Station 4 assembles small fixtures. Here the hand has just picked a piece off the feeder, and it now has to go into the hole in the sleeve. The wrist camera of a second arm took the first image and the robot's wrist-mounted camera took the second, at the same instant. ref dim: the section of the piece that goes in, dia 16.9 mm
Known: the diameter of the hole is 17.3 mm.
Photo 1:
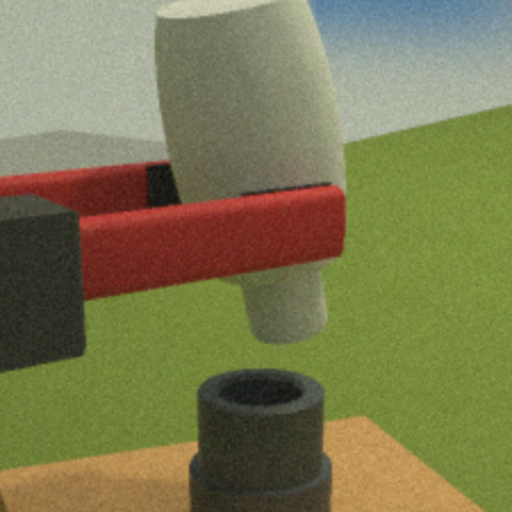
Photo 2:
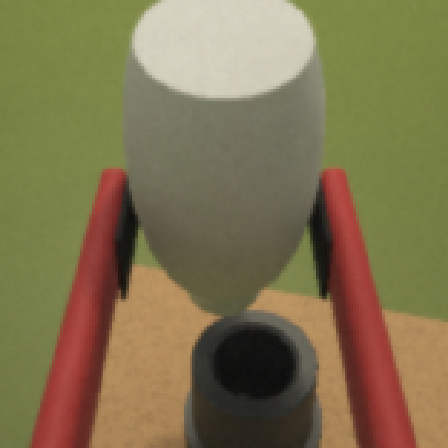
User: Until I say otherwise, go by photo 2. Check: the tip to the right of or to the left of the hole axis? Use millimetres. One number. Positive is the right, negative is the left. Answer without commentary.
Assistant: -6.8
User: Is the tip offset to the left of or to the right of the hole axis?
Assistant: left
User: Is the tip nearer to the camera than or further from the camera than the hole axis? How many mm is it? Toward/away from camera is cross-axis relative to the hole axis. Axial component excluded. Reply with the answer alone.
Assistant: 11.7 mm further
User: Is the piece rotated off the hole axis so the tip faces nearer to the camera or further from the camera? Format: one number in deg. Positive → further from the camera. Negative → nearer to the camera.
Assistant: 13
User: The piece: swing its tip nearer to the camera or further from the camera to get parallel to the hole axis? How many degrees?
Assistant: 13 degrees nearer
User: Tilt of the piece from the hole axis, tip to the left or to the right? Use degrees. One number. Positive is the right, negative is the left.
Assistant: 0
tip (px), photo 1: (289, 327)
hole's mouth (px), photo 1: (261, 389)
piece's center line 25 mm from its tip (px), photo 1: (269, 218)
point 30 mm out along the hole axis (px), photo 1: (261, 248)
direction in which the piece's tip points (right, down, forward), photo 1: [0.17, 0.87, 0.46]
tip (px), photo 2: (223, 281)
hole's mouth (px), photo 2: (254, 359)
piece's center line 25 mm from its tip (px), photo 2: (223, 211)
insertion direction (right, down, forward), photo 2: [0.00, 0.89, 0.46]
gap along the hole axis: 9.7 mm
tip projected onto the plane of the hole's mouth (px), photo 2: (223, 313)
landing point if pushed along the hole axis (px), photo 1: (289, 369)
